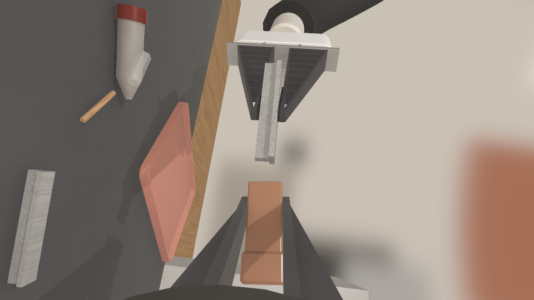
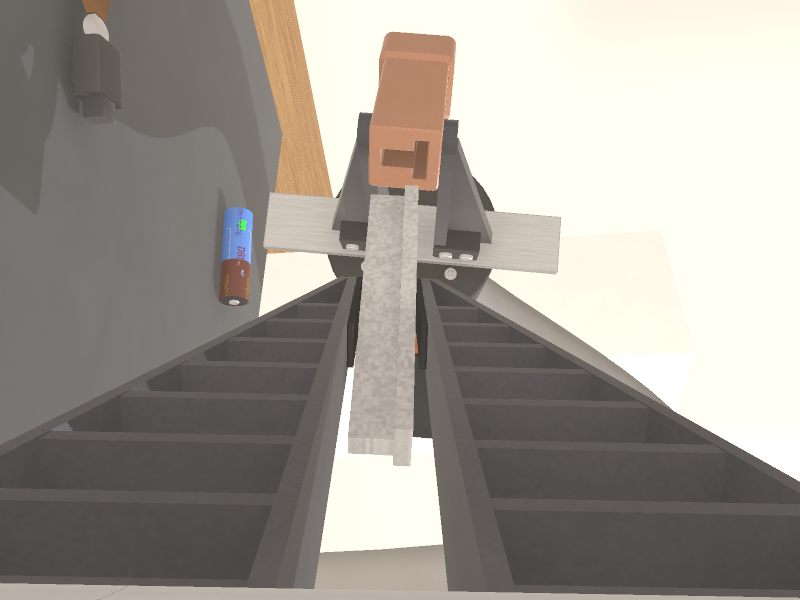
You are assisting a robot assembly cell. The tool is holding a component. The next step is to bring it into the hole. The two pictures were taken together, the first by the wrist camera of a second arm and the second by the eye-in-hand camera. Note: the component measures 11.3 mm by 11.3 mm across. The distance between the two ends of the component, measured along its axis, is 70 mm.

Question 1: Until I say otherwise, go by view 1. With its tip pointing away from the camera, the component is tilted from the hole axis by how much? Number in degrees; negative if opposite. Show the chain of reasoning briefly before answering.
Tip at (264, 159)
50 mm back along its center line: (271, 89)
If it were straight, that would be at (266, 89)
The difference has a component of 0.2 px towards the camera
At about 0.95 px/mm, that's 0.2 / 0.95 = 0.2 mm
Its rear end leans asin(0.2 / 50) = 0° that way
Answer: 0
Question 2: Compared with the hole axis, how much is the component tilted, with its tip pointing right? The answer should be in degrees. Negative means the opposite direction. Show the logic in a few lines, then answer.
Tip at (264, 159)
50 mm back along its center line: (271, 89)
If it were straight, that would be at (266, 89)
The difference has a component of 4.6 px right
At about 1.53 px/mm, that's 4.6 / 1.53 = 3.0 mm
Its rear end leans asin(3.0 / 50) = 3° that way, so its tip points left
Answer: -3
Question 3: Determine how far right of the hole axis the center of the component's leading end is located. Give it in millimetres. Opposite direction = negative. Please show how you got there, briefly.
Tip at (264, 159), hole at (266, 186)
Gap along the axis ≈ 15.3 mm
Pushed straight in, it lands at (263, 185)
Its miss has a component of 2.2 px left
Scale that way ≈ 1.79 px/mm
Offset = 2.2 / 1.79 = 1.2 mm
Answer: -1.2
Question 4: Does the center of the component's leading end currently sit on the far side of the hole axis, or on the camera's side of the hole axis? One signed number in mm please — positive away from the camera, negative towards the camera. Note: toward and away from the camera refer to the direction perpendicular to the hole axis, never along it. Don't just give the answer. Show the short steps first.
View 1: tip at (264, 159), hole at (266, 186)
View 2: tip at (394, 203), hole at (404, 159)
Let g be the gap along the axis, d the offset away from view 1's camera, and s the offset to the right in view 1
s ≈ -1.2 mm
In view 1 it looks 15.2 mm out along the axis: 0.95 g - 0.31 d = 15.2
In view 2 it looks 10.7 mm out along the axis: 0.57 g - 0.82 d - 0.12 s = 10.7
Solving: g = 15.3 mm, d = -2.3 mm
Answer: -2.3
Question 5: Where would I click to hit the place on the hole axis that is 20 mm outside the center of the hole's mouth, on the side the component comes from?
(266, 154)
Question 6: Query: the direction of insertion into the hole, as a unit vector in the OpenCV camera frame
[-0.02, 0.90, -0.43]
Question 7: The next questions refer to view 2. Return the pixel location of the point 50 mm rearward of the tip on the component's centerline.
(384, 359)
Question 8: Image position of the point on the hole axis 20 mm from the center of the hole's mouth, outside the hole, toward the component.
(396, 208)
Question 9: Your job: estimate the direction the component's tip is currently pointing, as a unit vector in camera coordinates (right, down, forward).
[0.03, -0.70, 0.71]
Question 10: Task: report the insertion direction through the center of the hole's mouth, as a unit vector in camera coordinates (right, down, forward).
[0.09, -0.70, 0.71]
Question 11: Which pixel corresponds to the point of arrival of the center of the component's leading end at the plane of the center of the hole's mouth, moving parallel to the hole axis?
(399, 167)
